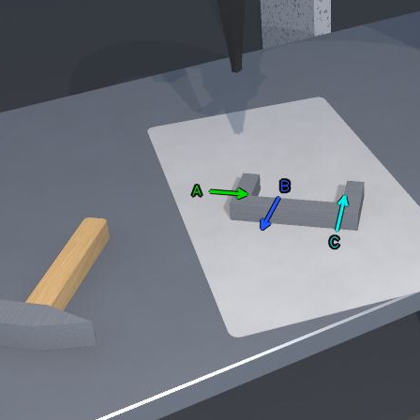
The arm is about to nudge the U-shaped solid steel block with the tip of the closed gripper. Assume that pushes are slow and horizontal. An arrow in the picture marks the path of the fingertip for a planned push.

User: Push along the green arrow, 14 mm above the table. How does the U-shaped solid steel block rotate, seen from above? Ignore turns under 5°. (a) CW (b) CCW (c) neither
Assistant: c
